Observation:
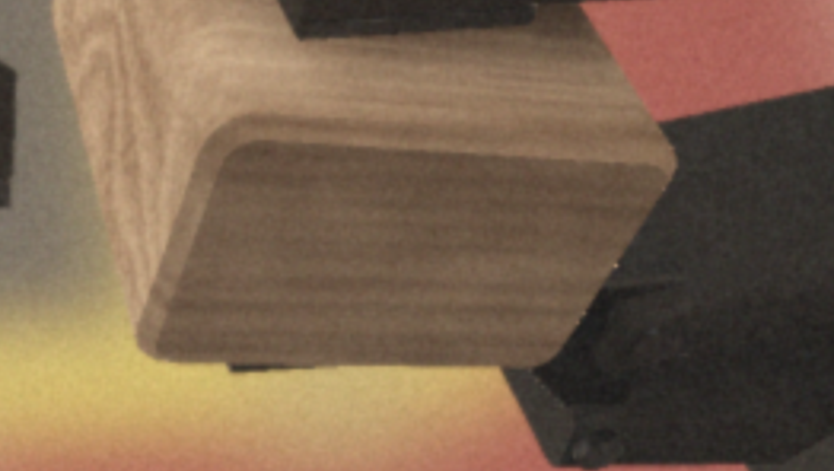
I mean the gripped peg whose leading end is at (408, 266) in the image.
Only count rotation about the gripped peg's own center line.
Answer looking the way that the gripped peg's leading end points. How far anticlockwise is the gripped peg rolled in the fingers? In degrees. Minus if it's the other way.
8.9
